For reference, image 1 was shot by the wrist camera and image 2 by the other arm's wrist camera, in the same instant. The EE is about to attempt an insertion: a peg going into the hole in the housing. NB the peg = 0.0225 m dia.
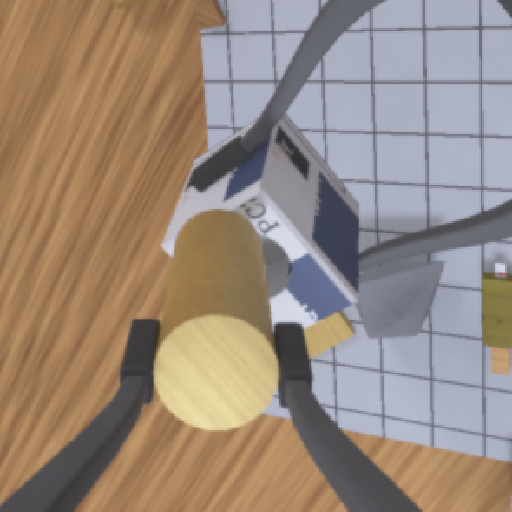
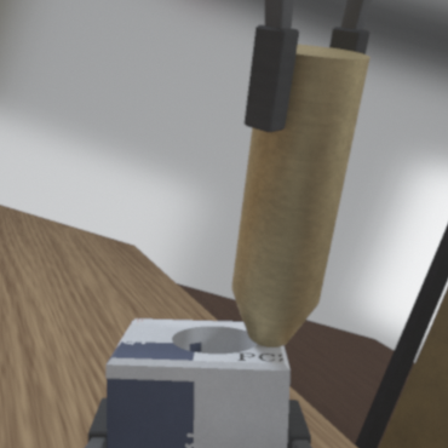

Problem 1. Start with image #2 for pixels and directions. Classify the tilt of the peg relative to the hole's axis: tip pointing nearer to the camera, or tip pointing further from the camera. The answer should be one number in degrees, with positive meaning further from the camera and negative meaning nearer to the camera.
15.7

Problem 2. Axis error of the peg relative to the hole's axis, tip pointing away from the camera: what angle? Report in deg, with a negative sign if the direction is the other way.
15.7

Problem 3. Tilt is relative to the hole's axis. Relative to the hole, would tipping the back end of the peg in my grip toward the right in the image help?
No

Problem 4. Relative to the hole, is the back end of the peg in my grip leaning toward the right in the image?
Yes
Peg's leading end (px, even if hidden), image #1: (218, 233)
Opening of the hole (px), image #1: (249, 267)
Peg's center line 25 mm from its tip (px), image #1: (218, 270)
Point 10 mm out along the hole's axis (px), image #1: (245, 290)
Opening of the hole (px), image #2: (214, 339)
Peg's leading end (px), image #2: (268, 335)
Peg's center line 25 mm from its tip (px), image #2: (282, 250)
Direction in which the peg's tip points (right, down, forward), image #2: [-0.09, 0.90, 0.42]
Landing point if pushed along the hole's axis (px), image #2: (267, 341)
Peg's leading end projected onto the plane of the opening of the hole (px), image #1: (219, 229)
